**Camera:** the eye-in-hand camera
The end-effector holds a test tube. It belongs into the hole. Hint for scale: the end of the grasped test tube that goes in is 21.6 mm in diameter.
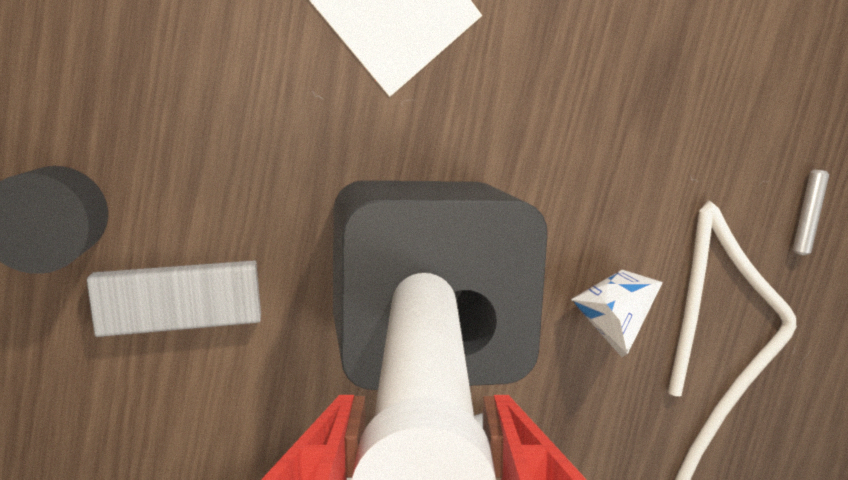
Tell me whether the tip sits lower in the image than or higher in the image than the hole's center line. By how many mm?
Higher, 8.7 mm
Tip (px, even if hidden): [424, 303]
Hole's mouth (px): [463, 323]
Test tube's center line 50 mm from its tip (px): [424, 359]
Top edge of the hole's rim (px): [463, 289]
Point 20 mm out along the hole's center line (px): [478, 343]
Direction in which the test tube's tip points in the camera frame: [0.00, -0.21, 0.98]
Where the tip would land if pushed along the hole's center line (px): [422, 301]
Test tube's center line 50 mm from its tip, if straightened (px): [458, 358]
